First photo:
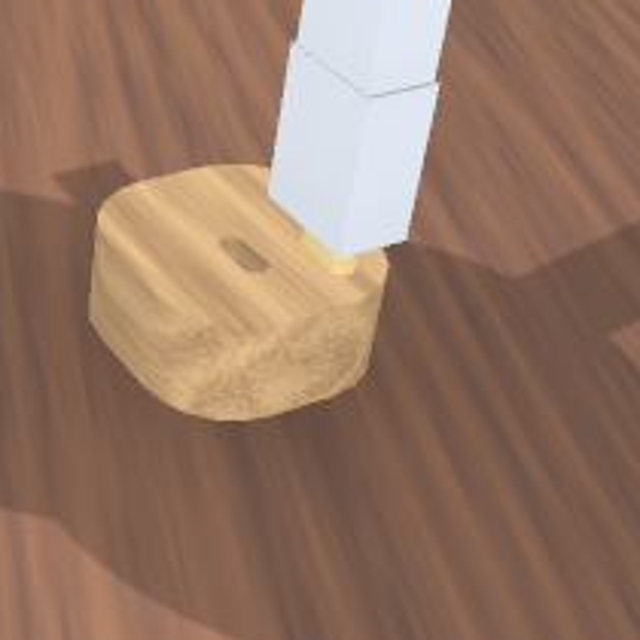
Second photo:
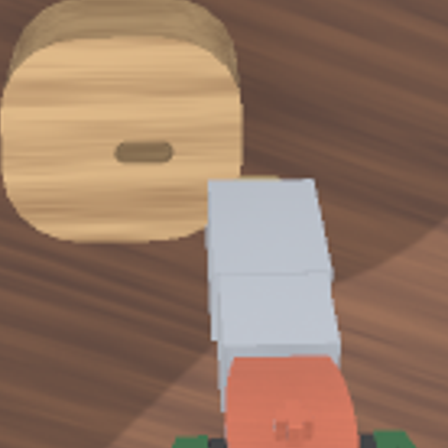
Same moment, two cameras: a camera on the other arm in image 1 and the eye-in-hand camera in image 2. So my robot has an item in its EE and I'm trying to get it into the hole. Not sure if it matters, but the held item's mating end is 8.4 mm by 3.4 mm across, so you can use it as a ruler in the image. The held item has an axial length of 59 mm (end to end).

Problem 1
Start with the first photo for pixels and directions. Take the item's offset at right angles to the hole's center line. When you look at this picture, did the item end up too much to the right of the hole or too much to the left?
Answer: right
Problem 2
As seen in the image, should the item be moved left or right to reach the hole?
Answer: Left
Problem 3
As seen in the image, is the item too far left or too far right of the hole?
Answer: Too far right
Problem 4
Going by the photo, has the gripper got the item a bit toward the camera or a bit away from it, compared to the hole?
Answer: A bit toward the camera, 12.2 mm.
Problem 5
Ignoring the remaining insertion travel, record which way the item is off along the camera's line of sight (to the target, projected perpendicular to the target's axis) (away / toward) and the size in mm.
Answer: Toward, 12.2 mm
